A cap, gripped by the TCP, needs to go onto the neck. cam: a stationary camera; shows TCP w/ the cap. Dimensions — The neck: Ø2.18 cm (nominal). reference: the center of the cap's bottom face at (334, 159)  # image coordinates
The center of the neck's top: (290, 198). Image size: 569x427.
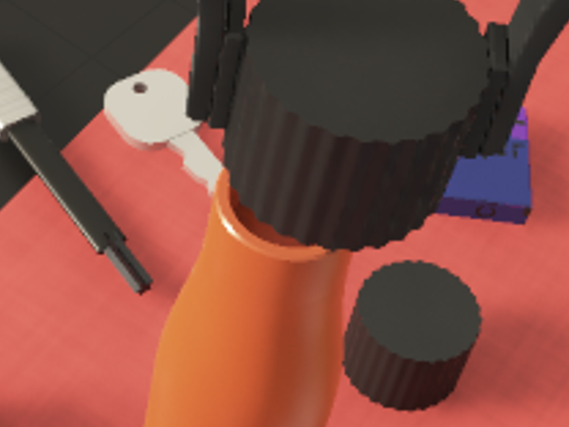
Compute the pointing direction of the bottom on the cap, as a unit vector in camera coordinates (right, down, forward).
[-0.06, 0.55, 0.83]
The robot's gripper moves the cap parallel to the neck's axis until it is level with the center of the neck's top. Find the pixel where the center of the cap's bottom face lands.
(307, 255)
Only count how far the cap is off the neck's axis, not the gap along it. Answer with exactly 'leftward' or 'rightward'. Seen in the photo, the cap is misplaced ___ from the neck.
rightward
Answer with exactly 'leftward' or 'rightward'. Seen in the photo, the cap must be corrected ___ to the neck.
leftward
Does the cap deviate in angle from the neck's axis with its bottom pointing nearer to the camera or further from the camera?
Further
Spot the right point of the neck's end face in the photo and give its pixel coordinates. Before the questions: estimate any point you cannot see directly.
(361, 216)
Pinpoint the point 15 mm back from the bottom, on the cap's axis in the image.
(357, 82)
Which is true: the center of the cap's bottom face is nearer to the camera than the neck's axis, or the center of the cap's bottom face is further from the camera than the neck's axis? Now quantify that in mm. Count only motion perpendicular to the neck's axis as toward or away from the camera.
9.4 mm nearer
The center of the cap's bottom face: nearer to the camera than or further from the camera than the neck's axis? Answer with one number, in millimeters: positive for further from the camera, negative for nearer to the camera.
-9.4
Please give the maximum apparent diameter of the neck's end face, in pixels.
146
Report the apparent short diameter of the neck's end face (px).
111
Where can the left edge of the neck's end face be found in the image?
(219, 180)
